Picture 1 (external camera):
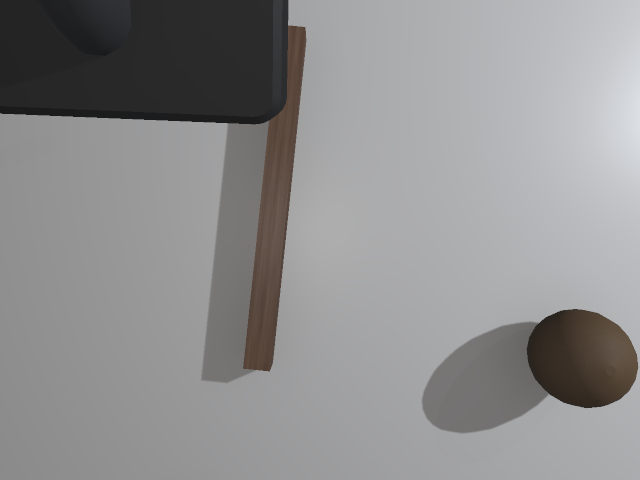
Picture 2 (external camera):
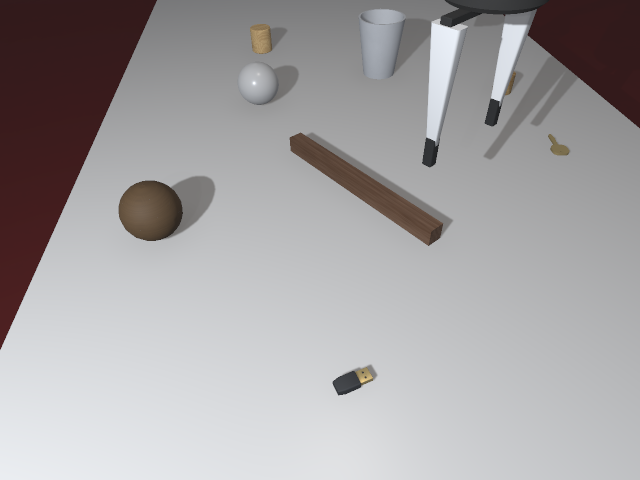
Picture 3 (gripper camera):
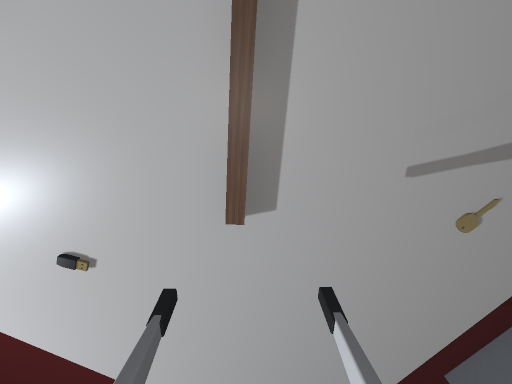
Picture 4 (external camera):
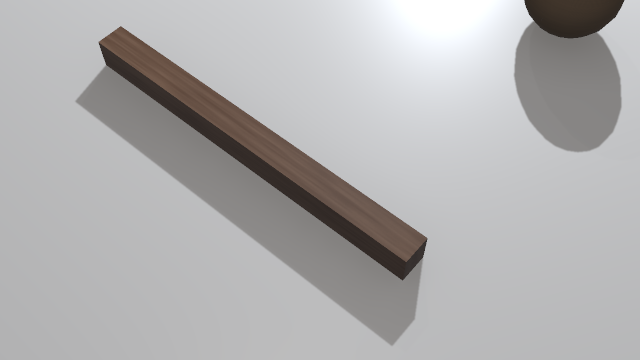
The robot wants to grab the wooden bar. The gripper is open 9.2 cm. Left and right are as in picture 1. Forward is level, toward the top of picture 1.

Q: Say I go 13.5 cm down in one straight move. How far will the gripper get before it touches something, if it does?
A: About 12.4 cm
